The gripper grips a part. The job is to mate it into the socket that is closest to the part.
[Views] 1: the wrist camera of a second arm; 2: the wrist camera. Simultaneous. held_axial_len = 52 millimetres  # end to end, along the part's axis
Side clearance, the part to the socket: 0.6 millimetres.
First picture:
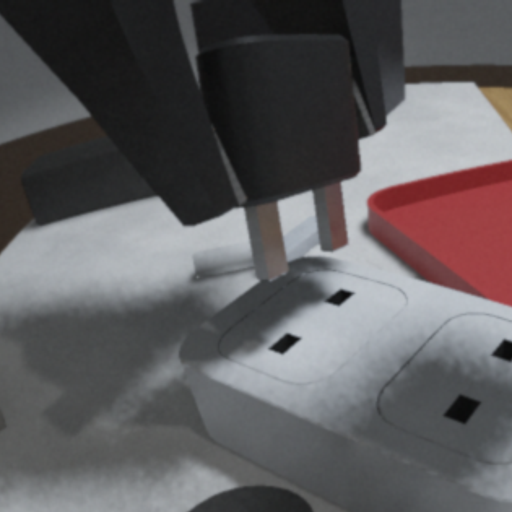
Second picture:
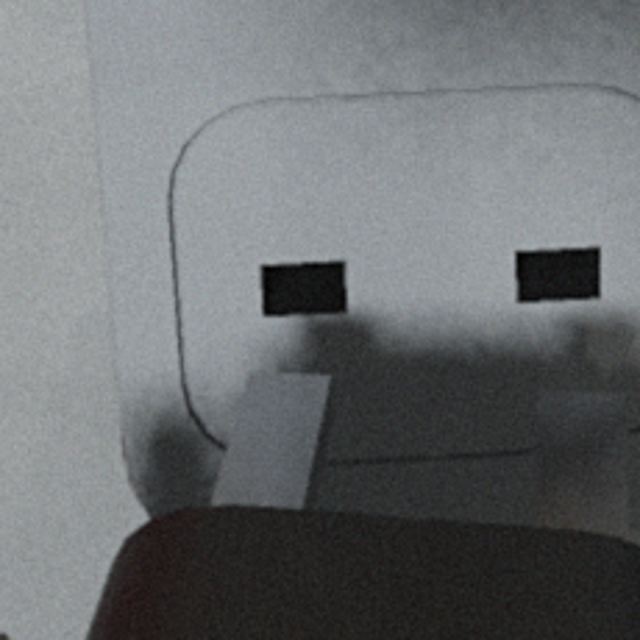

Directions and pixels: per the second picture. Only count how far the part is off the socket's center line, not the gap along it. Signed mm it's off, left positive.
0.9 mm
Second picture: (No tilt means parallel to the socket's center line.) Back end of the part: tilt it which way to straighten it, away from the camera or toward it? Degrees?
Toward the camera, 8.5°
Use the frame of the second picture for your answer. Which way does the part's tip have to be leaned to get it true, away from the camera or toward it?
Away
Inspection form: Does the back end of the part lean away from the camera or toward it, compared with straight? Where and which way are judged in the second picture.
The back end leans 8.5° away from the camera.
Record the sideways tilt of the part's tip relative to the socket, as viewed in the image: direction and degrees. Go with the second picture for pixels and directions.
Right, 11.0°
